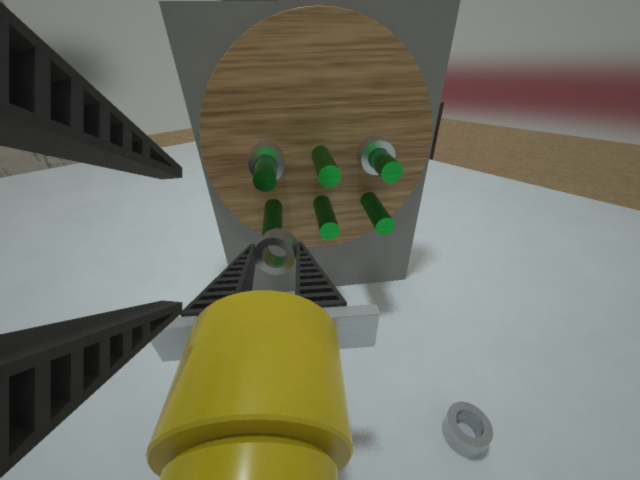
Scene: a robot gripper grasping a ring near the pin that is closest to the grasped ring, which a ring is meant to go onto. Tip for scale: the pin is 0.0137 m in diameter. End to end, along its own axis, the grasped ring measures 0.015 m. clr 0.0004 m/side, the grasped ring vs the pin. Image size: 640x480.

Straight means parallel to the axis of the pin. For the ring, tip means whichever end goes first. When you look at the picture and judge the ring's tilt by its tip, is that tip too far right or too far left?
The tip is too far right.

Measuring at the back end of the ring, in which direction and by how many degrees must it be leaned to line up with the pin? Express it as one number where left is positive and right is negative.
-12°

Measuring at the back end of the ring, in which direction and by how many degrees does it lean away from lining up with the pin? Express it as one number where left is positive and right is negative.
+12°

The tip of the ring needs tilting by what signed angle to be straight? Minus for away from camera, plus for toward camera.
+10°

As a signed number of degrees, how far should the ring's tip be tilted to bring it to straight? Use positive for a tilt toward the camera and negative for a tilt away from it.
+10°

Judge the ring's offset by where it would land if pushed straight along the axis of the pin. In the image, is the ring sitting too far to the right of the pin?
Yes

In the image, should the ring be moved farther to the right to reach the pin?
No

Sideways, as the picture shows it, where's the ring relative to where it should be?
Too far right
